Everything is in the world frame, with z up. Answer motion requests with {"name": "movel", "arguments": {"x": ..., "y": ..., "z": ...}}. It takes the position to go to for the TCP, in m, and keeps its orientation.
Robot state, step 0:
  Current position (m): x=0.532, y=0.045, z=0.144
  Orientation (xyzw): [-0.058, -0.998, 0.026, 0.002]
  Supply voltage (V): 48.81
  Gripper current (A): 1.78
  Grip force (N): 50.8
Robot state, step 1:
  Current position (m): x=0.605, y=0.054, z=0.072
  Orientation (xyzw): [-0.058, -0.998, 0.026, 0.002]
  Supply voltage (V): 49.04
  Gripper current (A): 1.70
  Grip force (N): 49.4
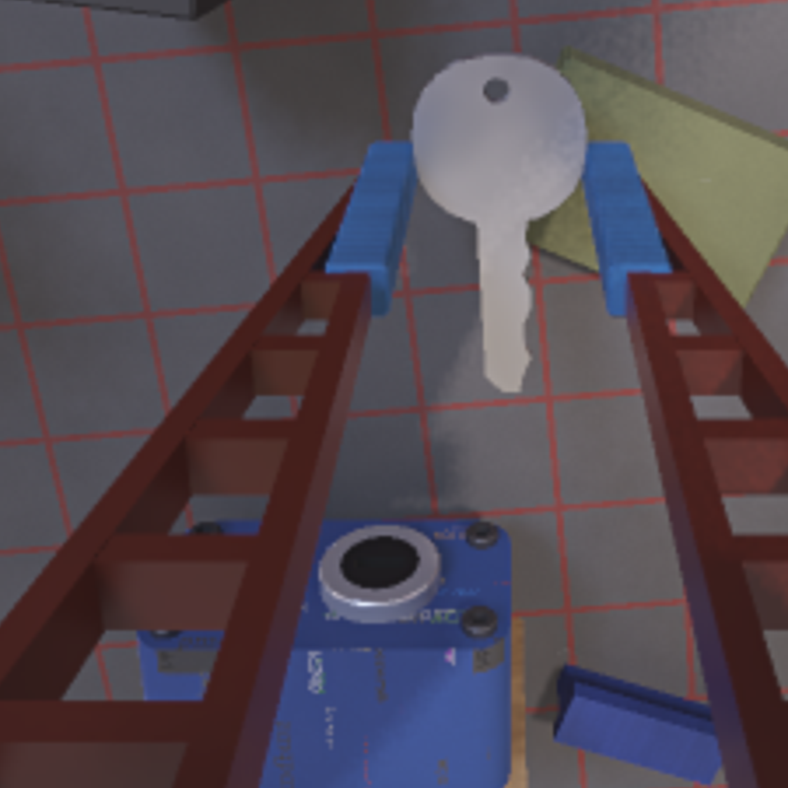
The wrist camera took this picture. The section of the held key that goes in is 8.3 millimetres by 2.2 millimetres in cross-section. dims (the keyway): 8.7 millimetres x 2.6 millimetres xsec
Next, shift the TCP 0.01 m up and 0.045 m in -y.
{"name": "movel", "arguments": {"x": 0.605, "y": 0.009, "z": 0.082}}

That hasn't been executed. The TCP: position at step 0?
x=0.532, y=0.045, z=0.144

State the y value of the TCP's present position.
0.054
